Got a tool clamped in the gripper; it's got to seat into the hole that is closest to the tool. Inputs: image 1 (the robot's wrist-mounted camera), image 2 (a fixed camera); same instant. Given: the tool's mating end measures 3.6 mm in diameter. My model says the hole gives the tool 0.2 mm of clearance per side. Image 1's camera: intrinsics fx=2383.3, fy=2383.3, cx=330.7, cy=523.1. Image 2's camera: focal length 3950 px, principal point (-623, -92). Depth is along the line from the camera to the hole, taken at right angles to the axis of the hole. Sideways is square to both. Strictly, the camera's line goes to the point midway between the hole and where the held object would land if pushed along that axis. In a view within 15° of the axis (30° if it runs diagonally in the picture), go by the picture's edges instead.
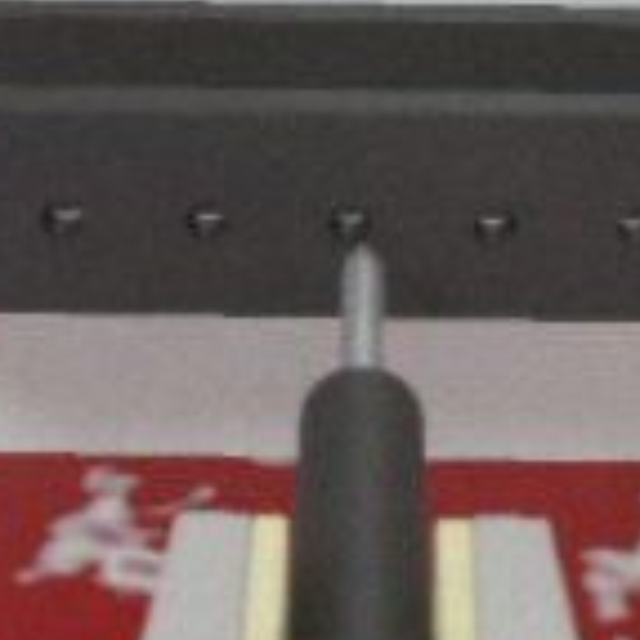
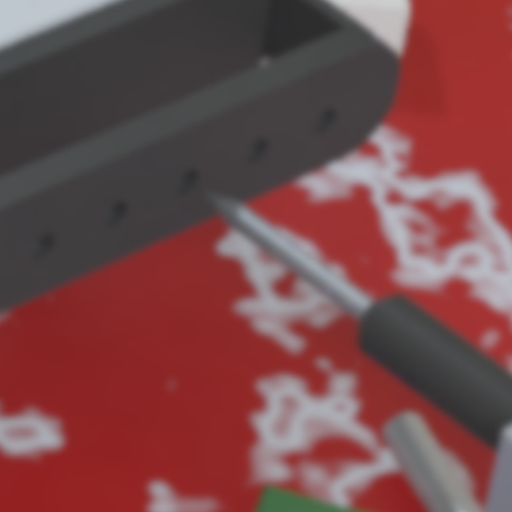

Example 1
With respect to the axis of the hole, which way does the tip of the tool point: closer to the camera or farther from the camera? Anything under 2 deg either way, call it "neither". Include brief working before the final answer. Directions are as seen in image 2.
If it were straight, the tool would be seen about 58° from end-on
It's seen about 57° from end-on
Its rear end leans 58 - 57 = 1° closer to the camera, so its tip points farther from the camera
So: neither
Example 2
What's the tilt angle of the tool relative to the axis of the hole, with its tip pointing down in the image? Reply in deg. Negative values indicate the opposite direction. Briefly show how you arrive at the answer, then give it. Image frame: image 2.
Tip at (207, 194)
50 mm back along its center line: (464, 383)
If it were straight, that would be at (460, 393)
The difference has a component of 10.3 px up in the image
At about 7.46 px/mm, that's 10.3 / 7.46 = 1.4 mm
Its rear end leans asin(1.4 / 50) = 2° that way, so its tip points down in the image
So: +2
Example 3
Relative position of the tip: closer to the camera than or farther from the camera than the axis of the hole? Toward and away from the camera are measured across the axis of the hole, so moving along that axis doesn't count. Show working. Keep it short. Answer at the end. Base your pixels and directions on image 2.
Image 2: tip at (207, 194), hole at (187, 182)
Image 1: tip at (363, 244), hole at (350, 224)
Let g be the gap along the axis, d the offset away from image 2's camera, and s the offset downward in image 2
s ≈ -0.4 mm
In image 2 it looks 3.2 mm out along the axis: 0.85 g + 0.53 d = 3.2
In image 1 it looks 1.2 mm across the axis (right is positive): 0.7 d - 0.71 s = 1.2
Solving: g = 2.9 mm, d = 1.3 mm
So: Farther
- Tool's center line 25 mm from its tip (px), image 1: (362, 365)
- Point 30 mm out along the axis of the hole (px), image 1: (346, 379)
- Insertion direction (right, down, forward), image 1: [0.02, -0.53, 0.85]
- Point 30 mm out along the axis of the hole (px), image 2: (334, 298)
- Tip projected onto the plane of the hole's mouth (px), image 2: (192, 182)
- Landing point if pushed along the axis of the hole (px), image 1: (363, 231)
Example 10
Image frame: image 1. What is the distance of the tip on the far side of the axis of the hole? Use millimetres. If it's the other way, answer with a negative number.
+0.6
